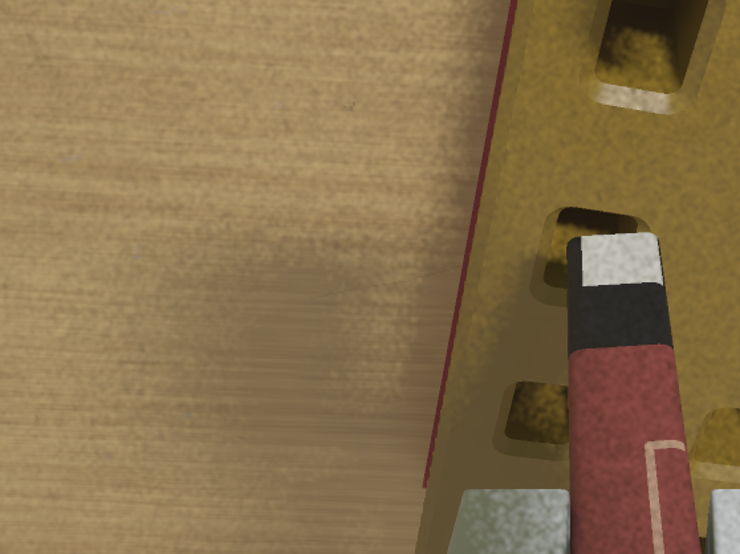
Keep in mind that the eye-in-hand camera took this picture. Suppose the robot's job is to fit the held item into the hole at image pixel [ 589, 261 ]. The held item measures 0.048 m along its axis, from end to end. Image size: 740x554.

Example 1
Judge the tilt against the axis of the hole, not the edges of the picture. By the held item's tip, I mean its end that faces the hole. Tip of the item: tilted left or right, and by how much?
Left by 3°
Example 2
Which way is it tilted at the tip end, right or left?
left
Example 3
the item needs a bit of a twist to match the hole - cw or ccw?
cw
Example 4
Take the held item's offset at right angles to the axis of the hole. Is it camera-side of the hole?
Yes.
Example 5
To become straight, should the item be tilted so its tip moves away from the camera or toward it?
It should be tilted so its tip moves toward the camera.
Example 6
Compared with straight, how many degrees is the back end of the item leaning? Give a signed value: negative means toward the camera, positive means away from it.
-2°
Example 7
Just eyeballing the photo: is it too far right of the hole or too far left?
It's too far right.
